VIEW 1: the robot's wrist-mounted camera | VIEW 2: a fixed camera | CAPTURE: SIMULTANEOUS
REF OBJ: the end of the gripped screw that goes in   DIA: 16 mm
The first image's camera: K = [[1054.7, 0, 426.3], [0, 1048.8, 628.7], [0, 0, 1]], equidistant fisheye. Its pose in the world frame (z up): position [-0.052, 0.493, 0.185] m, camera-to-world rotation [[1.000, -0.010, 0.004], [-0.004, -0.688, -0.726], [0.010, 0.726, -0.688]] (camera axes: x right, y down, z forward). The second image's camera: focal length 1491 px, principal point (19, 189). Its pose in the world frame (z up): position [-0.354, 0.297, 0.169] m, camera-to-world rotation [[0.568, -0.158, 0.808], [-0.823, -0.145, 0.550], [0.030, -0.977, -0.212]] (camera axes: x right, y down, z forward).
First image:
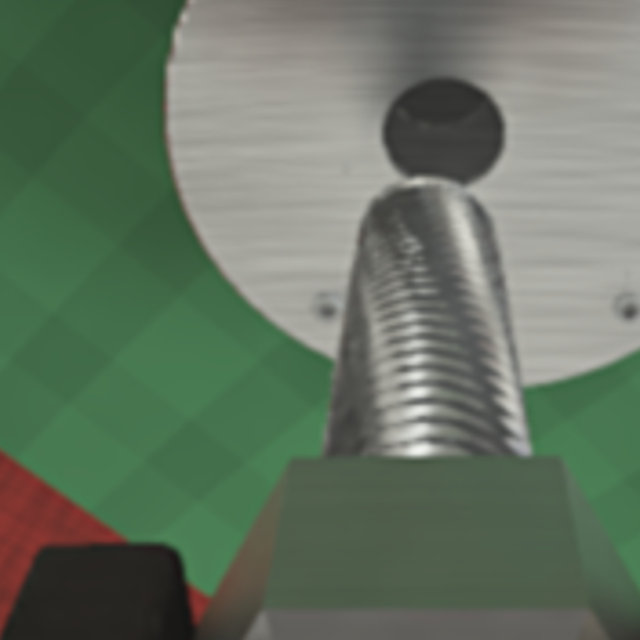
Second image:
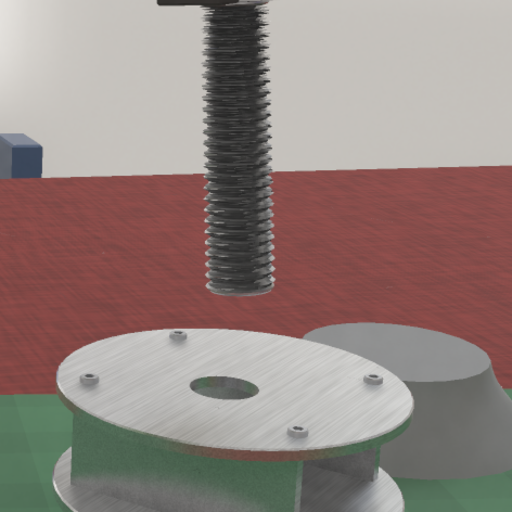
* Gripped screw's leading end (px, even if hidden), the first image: (427, 239)
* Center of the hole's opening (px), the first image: (444, 135)
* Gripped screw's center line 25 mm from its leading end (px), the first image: (427, 332)
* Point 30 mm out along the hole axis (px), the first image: (450, 225)
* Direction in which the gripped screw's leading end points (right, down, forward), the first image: [0.00, -0.67, 0.75]
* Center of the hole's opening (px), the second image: (224, 387)
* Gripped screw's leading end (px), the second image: (240, 288)
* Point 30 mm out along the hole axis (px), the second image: (231, 265)
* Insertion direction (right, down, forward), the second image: [-0.03, 0.98, 0.21]
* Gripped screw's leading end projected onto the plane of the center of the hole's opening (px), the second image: (233, 394)
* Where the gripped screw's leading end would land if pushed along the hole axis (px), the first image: (425, 160)
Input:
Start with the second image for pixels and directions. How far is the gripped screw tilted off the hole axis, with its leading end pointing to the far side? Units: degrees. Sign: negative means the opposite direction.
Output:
-2
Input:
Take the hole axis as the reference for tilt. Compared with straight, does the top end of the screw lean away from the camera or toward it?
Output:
away
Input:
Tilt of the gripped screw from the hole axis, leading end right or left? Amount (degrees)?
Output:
Right, 5 degrees
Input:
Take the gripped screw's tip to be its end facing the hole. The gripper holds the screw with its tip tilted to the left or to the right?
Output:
The tip is tilted to the right.
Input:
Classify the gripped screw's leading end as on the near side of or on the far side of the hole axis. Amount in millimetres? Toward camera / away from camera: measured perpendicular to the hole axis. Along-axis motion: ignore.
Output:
Near side, 4 mm
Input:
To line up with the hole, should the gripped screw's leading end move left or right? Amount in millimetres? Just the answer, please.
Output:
Left, 2 mm
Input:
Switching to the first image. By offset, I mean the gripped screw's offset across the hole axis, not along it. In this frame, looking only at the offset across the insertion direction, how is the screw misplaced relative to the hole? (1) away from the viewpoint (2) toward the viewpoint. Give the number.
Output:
1
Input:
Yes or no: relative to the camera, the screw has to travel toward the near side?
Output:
Yes
